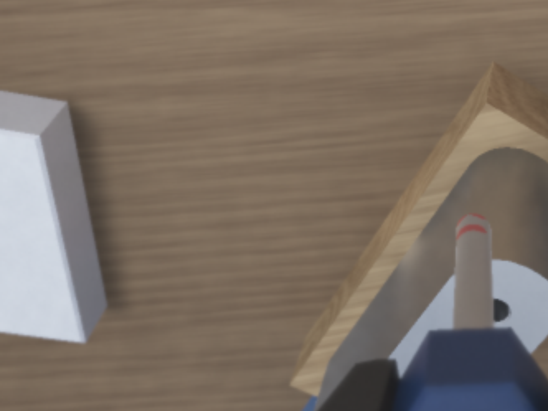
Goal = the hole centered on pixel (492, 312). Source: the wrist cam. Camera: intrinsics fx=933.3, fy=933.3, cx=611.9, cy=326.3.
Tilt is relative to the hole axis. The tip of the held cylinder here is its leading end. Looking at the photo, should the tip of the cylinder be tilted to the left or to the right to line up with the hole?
To the right.

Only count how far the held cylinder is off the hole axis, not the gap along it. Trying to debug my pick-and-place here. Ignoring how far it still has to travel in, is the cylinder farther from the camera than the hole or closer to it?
Closer

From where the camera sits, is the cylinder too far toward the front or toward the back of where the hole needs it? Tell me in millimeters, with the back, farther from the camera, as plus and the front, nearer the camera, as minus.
-20.7 mm

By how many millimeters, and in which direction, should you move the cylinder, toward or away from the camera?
20.7 mm away from the camera

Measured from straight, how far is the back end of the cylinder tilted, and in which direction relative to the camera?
13°, toward the camera

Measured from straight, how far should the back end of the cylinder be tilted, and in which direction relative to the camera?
13°, away from the camera

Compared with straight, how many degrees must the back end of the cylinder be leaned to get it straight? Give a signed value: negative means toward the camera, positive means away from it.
+13°

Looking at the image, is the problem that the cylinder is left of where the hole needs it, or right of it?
It's left of it.

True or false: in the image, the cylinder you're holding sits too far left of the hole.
True

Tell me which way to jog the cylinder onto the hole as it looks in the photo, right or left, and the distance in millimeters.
Right, 4.1 millimeters
